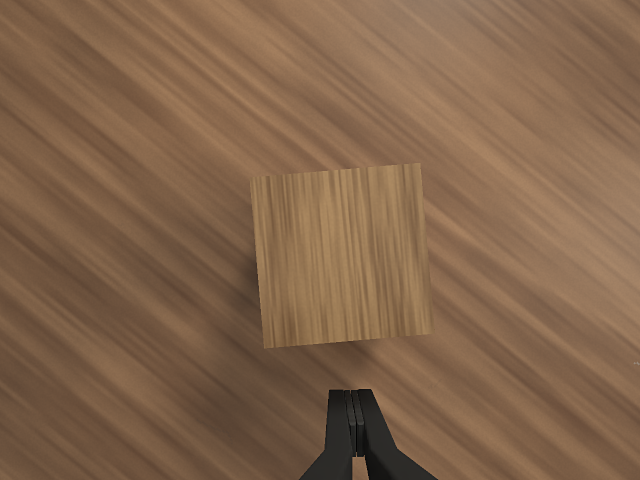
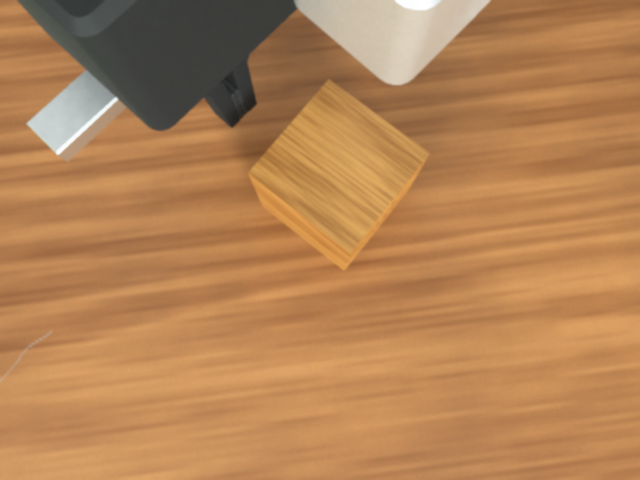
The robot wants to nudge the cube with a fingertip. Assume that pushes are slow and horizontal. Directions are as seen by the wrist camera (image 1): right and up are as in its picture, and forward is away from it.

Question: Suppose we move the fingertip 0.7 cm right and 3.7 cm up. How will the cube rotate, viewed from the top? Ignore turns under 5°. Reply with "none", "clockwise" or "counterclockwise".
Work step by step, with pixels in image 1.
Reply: The push goes from [350, 403] to [371, 295].
In image 1, it goes mostly up.
The center of mass is at [337, 252].
The push's line passes right of the center of mass.
Pushing up, right of the center of mass, turns it counterclockwise.
Answer: counterclockwise

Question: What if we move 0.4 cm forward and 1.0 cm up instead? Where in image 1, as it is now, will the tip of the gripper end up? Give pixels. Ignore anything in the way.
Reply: [349, 368]

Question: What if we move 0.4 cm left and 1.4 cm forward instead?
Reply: [337, 384]

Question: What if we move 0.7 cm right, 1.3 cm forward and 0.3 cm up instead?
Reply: [364, 377]
